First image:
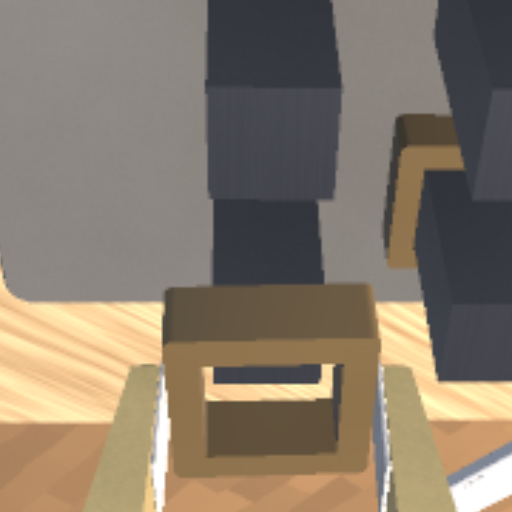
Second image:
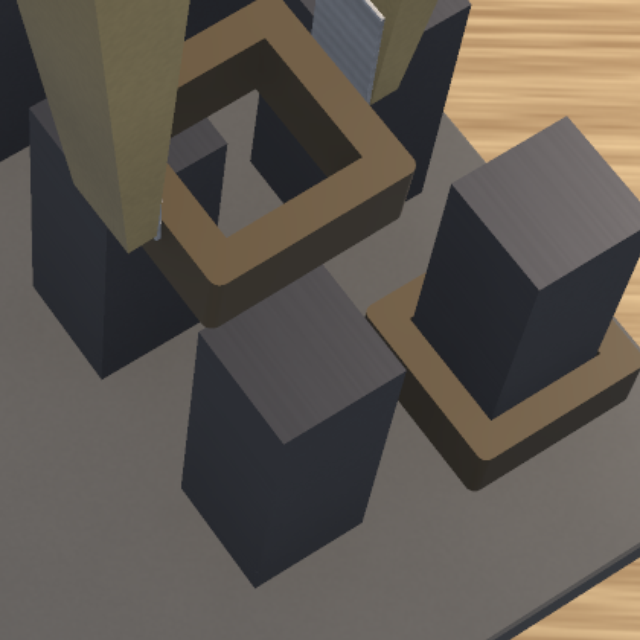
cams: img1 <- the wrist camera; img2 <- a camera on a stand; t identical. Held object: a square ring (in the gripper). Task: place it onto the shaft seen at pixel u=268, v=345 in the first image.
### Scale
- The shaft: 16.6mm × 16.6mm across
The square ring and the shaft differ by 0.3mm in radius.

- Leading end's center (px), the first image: (268, 356)
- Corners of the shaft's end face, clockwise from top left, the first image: (211, 304), (326, 303), (320, 383), (213, 383)
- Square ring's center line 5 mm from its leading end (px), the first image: (270, 384)
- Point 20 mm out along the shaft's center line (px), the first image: (271, 446)
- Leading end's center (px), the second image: (237, 184)
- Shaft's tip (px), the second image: (302, 351)
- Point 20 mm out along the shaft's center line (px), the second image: (320, 261)
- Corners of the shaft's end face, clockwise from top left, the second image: (198, 331), (319, 260), (406, 370), (283, 444)
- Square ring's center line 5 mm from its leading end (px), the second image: (241, 160)
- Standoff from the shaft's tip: 16.4 mm
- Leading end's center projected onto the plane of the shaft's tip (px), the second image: (227, 261)
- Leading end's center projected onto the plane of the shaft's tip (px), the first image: (266, 274)

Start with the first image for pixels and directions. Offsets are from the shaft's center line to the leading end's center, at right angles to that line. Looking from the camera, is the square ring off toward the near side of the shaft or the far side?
Near side

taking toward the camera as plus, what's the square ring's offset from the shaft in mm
+13.9 mm
